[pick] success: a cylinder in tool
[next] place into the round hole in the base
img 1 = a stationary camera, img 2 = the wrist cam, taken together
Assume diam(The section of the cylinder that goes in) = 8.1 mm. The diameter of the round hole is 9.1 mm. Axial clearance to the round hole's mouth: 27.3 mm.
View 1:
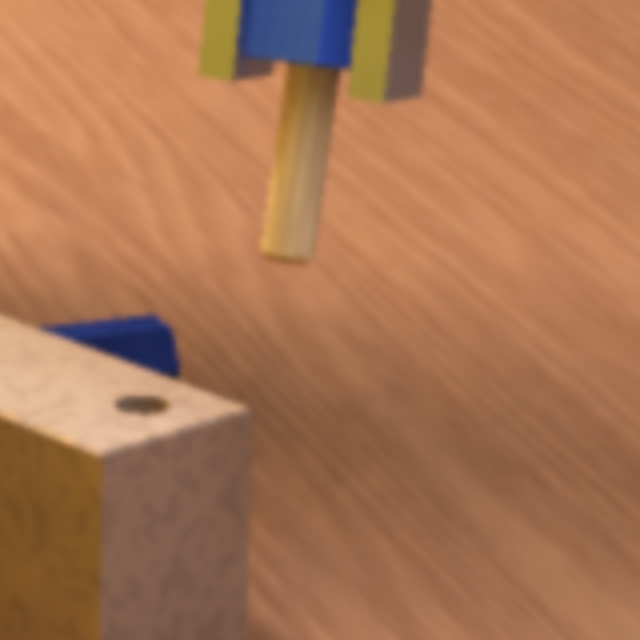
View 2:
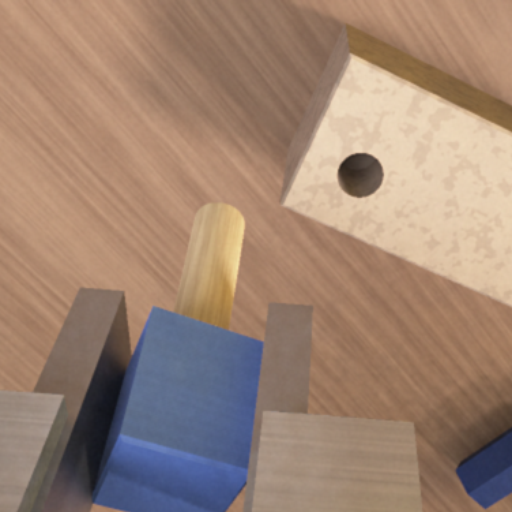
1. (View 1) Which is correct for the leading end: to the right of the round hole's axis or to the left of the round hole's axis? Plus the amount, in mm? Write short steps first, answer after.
Leading end at [286, 262], round hole at [142, 405]
Gap along the axis ≈ 27.3 mm
Pushed straight in, it lands at [281, 431]
Its miss has a component of 139.7 px to the right
Scale that way ≈ 6.47 px/mm
Offset = 139.7 / 6.47 = 21.6 mm
=> right, 21.6 mm

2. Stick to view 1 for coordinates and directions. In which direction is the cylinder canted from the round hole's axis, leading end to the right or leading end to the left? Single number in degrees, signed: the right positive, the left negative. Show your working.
Leading end at [286, 262]
30 mm back along its center line: [313, 66]
If it were straight, that would be at [292, 72]
The difference has a component of 22.7 px to the right
At about 6.69 px/mm, that's 22.7 / 6.69 = 3.4 mm
Its back end leans asin(3.4 / 30) = 7° that way, so its leading end points to the left
=> -7

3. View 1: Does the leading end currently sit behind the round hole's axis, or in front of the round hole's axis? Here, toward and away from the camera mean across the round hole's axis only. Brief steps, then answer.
View 1: leading end at [286, 262], round hole at [142, 405]
View 2: leading end at [220, 218], round hole at [360, 175]
Let g be the gap along the axis, d the offset away from view 1's camera, and s the offset to the right in view 1
s ≈ 21.6 mm
In view 1 it looks 22.1 mm out along the axis: 0.94 g + 0.34 d - 0.01 s = 22.1
In view 2 it looks 3.6 mm out along the axis: 0.32 g + 0.93 d + 0.2 s = 3.6
Solving: g = 27.4 mm, d = -10.2 mm
=> in front

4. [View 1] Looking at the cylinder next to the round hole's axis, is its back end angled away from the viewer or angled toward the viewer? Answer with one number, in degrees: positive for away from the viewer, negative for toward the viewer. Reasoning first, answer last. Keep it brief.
If it were straight, the cylinder would be seen about 72° from end-on
It's seen about 87° from end-on
Its back end leans 87 - 72 = 15° away from the viewer, so its leading end points toward the viewer
=> 15
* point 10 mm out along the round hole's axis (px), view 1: [143, 344]
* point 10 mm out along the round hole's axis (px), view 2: [362, 193]
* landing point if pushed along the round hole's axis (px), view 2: [238, 166]

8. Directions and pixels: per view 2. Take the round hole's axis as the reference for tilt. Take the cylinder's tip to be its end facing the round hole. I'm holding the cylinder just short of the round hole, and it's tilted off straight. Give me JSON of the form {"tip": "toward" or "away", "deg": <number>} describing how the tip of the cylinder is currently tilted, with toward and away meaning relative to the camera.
{"tip": "toward", "deg": 16}

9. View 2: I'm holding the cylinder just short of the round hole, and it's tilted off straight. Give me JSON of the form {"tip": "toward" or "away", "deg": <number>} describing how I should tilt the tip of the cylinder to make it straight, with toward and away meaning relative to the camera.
{"tip": "away", "deg": 16}
